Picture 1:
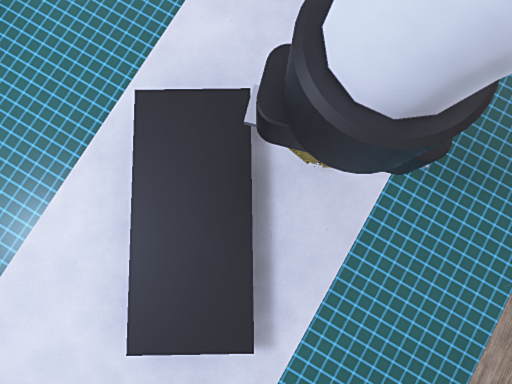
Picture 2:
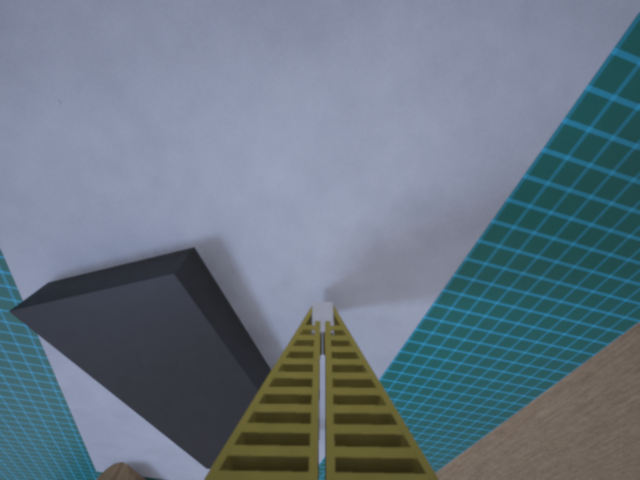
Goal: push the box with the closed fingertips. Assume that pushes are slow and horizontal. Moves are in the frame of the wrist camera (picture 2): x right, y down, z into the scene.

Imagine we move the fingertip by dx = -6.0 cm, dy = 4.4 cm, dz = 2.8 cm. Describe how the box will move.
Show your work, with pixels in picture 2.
The push goes from [322, 312] to [226, 370].
In picture 2, it goes mostly left.
The center of mass is at [202, 387]. Projected to the push's height, it's at [204, 383].
The push's line passes through the center of mass.
Pushing left, through the center of mass, slides it with almost no turn.
Answer: It slides along with almost no turn.
